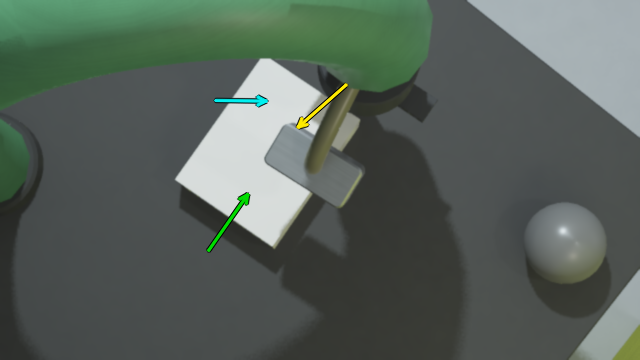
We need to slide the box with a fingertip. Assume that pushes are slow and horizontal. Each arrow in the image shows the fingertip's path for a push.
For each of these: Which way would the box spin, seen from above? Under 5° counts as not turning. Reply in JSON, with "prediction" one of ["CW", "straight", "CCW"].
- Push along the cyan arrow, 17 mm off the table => {"prediction": "CW"}
